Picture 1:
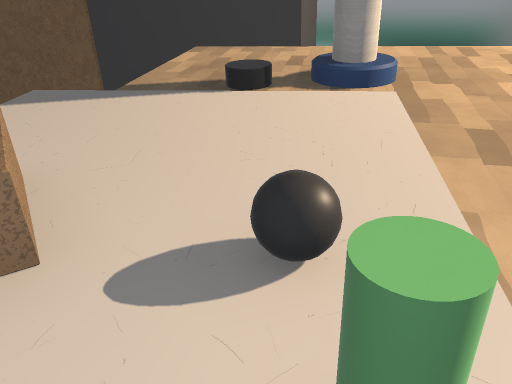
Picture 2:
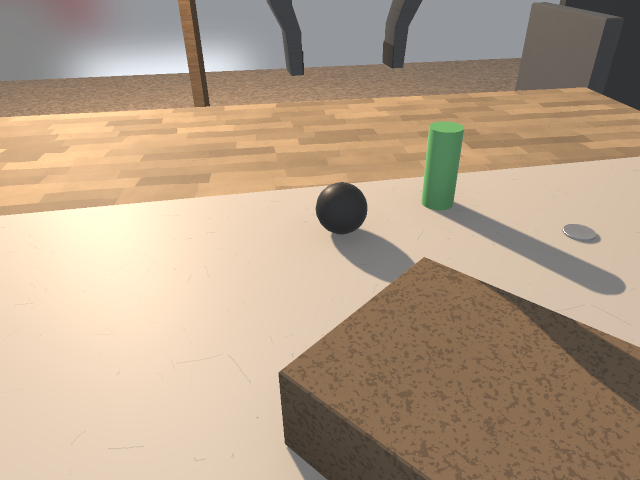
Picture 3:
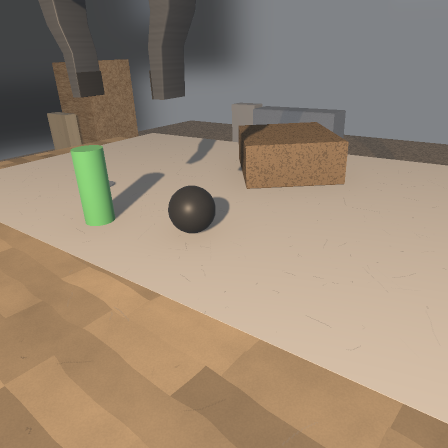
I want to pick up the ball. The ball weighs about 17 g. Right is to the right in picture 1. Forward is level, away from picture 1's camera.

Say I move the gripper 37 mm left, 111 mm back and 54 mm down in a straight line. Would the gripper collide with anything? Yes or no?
Yes
